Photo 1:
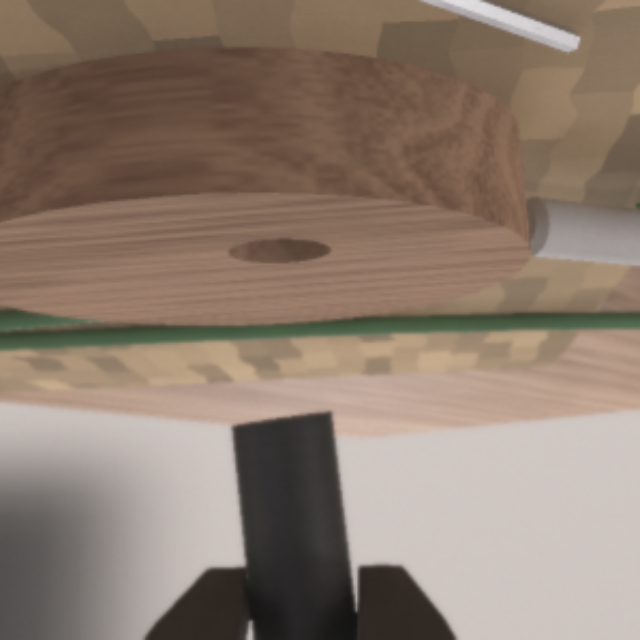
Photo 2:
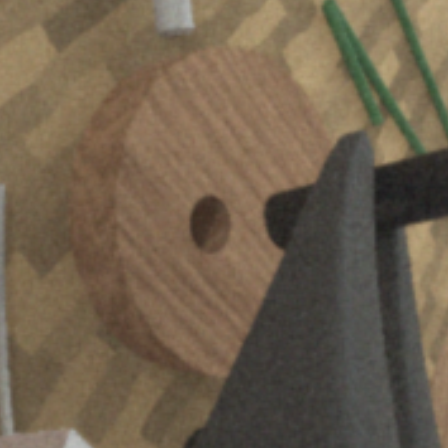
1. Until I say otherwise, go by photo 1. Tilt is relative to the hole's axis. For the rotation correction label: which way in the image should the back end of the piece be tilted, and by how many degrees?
Left, 6°
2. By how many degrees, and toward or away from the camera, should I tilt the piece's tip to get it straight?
8 degrees, away from the camera.
